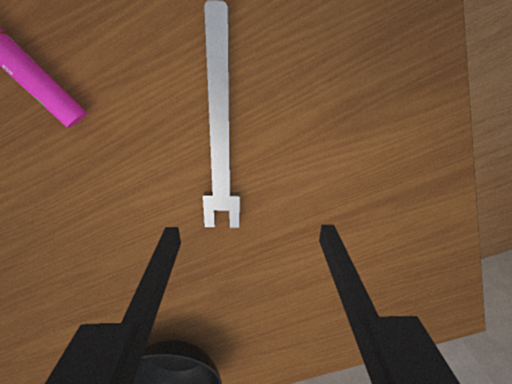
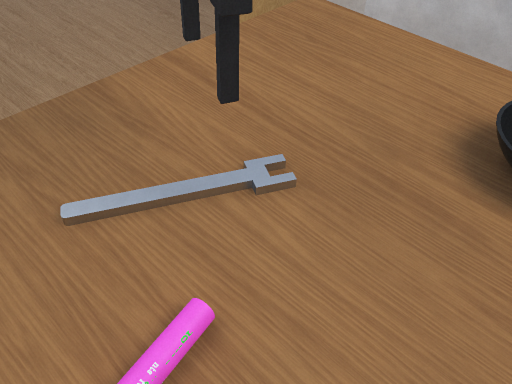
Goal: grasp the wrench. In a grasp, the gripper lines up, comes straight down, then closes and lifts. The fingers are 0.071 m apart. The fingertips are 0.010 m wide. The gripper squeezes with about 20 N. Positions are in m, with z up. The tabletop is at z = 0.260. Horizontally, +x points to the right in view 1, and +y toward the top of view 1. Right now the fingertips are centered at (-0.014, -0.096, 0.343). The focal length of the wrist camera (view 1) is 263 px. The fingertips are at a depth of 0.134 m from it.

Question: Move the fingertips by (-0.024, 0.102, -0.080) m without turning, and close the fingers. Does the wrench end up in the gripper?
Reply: Yes

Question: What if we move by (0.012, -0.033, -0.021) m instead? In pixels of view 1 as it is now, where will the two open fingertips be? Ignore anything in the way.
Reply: (213, 255) and (323, 253)

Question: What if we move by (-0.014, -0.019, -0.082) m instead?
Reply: (189, 190) and (276, 189)
